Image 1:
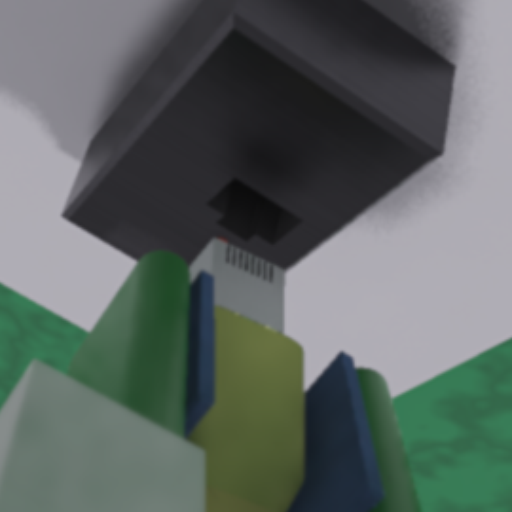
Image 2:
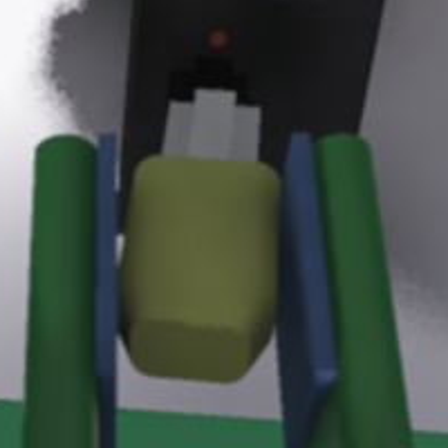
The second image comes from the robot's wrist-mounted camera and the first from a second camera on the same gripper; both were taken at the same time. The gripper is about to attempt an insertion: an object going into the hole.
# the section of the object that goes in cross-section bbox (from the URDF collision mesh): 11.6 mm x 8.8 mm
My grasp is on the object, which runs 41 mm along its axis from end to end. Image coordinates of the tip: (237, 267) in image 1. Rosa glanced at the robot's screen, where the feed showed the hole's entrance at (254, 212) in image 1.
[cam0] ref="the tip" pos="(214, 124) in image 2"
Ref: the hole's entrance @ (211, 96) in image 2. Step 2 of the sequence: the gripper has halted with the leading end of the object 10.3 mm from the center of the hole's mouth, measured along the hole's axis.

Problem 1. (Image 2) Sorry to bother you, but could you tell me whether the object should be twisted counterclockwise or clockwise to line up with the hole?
Clockwise
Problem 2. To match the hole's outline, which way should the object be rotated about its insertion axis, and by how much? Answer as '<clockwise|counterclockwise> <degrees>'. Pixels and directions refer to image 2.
clockwise 4
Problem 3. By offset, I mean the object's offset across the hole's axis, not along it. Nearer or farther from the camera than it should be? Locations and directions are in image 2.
nearer
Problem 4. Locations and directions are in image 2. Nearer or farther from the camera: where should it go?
farther
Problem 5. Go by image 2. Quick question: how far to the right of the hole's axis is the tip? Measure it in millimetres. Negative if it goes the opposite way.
0
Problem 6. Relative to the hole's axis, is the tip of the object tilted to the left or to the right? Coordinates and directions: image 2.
Right
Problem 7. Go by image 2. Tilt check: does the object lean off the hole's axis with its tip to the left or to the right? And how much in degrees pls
6° right
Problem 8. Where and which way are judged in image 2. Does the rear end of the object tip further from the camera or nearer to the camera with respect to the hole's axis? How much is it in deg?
8° further
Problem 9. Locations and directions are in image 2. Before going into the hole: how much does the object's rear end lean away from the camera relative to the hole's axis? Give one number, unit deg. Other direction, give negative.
8
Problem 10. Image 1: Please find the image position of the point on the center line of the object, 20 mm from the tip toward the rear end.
(230, 375)
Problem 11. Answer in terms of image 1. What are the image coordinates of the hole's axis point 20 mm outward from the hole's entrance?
(226, 317)
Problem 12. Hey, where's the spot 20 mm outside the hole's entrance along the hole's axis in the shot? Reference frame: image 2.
(216, 165)
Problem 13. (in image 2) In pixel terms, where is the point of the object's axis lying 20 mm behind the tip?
(203, 221)
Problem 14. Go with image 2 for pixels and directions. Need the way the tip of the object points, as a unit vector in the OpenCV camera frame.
[0.13, -0.65, 0.75]
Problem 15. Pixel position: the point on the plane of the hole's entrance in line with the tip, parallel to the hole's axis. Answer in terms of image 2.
(211, 91)
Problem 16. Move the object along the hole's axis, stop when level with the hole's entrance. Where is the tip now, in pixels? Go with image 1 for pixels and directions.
(251, 215)
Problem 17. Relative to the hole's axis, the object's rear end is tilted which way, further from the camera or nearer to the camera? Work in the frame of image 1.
Nearer
